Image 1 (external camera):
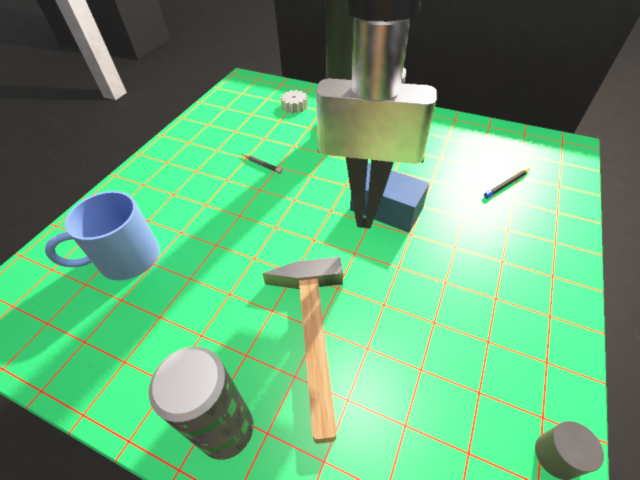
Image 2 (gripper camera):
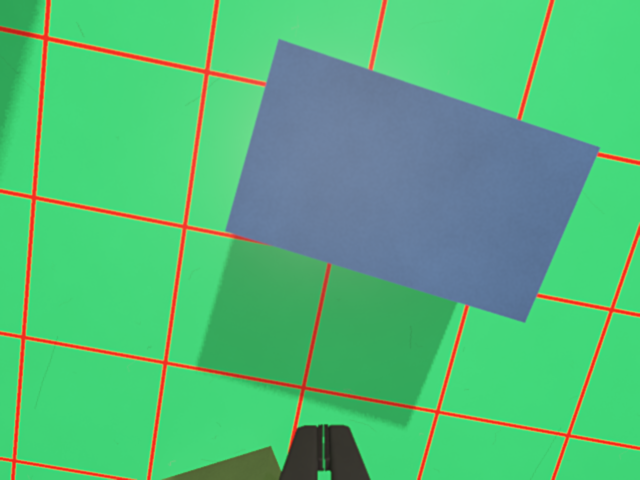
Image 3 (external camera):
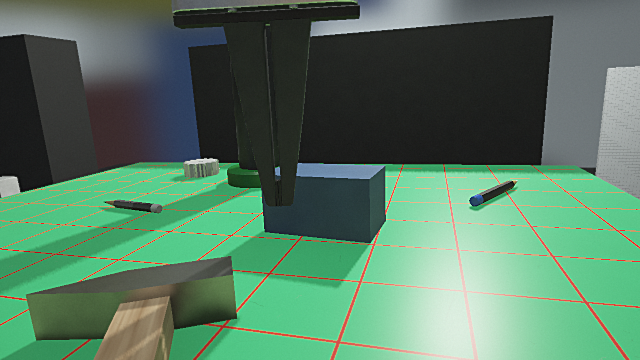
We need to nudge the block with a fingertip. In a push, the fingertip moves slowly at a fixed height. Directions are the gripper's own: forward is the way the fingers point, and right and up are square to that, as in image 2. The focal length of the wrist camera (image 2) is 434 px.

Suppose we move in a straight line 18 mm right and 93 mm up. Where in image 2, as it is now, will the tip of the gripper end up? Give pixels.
(378, 135)

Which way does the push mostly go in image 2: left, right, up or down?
up

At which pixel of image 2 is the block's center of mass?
(394, 184)

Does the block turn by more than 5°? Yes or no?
Yes

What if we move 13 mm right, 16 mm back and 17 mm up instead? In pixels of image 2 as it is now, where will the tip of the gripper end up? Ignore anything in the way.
(367, 410)
